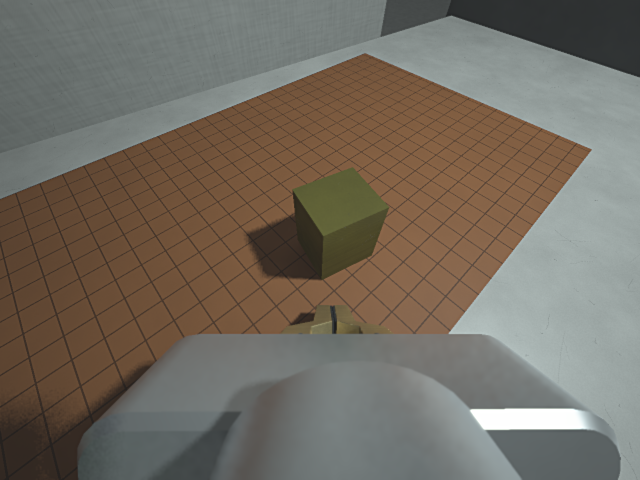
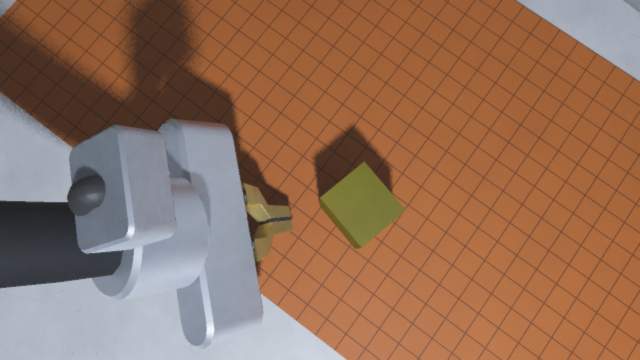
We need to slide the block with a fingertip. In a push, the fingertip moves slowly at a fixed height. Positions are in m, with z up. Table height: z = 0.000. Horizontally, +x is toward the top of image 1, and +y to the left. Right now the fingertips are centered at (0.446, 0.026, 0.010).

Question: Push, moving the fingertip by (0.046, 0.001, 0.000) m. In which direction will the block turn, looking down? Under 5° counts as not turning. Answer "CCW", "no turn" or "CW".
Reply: CW
